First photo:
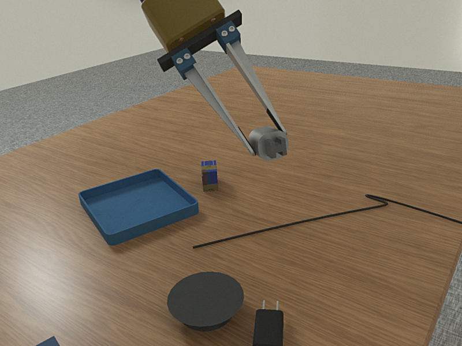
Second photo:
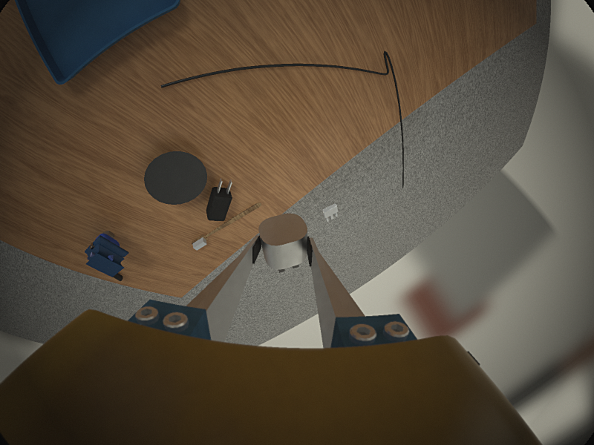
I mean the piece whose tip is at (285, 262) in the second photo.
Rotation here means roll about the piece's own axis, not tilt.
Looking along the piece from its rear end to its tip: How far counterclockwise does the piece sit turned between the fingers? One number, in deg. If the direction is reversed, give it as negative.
21

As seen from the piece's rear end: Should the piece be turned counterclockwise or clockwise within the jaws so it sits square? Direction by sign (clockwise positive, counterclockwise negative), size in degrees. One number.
21

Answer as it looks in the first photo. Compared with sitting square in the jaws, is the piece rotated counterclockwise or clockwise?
clockwise

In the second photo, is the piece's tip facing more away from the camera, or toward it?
away
